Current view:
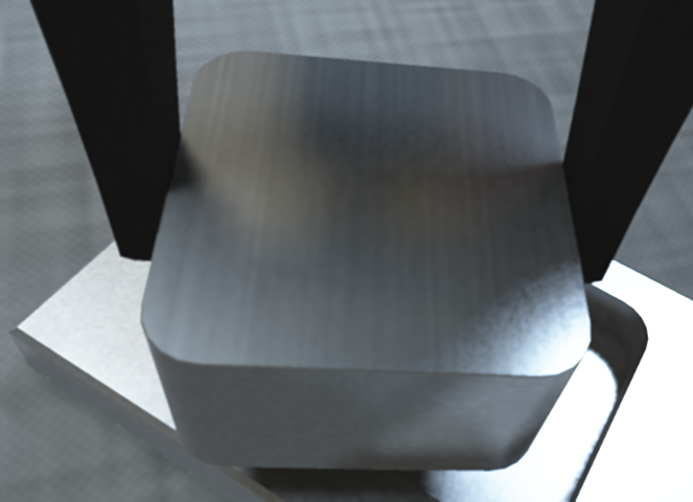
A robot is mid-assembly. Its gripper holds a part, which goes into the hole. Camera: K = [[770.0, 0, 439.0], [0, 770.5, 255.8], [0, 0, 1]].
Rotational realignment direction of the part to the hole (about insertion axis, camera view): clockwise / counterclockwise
clockwise
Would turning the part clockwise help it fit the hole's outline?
Yes.
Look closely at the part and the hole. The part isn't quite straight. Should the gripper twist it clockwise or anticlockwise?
clockwise
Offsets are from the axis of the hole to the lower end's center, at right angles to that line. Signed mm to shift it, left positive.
-16 mm
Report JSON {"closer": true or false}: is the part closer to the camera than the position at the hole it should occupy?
{"closer": true}
